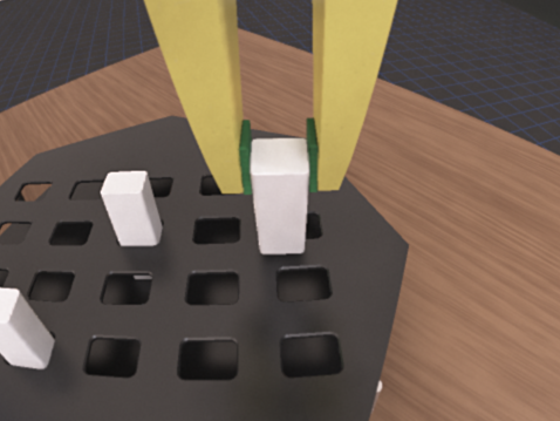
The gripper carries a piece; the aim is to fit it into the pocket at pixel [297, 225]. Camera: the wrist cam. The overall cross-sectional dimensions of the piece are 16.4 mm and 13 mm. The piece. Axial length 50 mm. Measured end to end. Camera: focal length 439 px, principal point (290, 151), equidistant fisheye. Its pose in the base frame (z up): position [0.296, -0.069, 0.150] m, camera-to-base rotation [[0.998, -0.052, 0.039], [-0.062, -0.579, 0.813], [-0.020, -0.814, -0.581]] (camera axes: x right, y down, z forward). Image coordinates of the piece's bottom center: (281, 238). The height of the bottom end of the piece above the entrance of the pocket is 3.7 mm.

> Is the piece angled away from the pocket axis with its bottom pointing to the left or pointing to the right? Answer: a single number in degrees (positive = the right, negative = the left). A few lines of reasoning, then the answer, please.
Bottom at (281, 238)
30 mm back along its center line: (280, 194)
If it were straight, that would be at (278, 176)
The difference has a component of 1.4 px to the right
At about 3.08 px/mm, that's 1.4 / 3.08 = 0.5 mm
Its top leans asin(0.5 / 30) = 1° that way, so its bottom points to the left
Answer: -1
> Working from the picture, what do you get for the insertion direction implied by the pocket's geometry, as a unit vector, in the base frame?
[0.00, 0.00, -1.00]
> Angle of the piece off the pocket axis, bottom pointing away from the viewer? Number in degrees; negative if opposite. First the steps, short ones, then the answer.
If it were straight, the piece would be seen about 43° from end-on
It's seen about 28° from end-on
Its top leans 43 - 28 = 15° toward the viewer, so its bottom points away from the viewer
Answer: 15
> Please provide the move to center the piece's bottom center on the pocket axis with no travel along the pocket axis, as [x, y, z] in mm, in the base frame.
[6.7, 10.1, 0.0]
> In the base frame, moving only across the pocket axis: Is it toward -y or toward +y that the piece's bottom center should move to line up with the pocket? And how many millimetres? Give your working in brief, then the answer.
Move to the right ≈ 6.2 mm, along [1.00, -0.04, 0.00]
Move away from the viewer ≈ 10.4 mm, along [0.04, 1.00, 0.00]
y: 6.2 × -0.04 + 10.4 × 1.0 = 10.2 mm
Answer: +y, 10.2 mm
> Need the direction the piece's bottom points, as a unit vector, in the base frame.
[-0.01, 0.26, -0.96]
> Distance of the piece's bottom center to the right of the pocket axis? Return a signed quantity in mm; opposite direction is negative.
-6.2
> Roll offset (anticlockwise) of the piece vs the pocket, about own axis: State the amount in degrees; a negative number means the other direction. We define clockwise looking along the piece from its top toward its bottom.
-2
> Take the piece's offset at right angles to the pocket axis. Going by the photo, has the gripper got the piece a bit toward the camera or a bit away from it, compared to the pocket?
A bit toward the camera, 10.4 mm.
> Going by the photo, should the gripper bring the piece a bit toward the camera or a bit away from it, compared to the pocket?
A bit away from the camera, 10.4 mm.
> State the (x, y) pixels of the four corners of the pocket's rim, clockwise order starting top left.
(274, 214), (318, 211), (322, 237), (275, 240)
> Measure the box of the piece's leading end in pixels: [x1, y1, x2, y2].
[259, 223, 304, 254]
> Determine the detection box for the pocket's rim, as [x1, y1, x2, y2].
[274, 211, 322, 240]
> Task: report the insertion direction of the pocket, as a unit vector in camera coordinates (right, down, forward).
[0.02, 0.81, 0.58]
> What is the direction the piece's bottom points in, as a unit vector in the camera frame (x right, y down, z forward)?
[0.00, 0.63, 0.77]
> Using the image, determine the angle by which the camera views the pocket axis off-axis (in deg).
45°
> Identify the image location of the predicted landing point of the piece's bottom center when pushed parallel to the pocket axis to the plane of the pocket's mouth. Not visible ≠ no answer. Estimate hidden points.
(282, 245)
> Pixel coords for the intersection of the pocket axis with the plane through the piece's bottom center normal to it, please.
(297, 218)
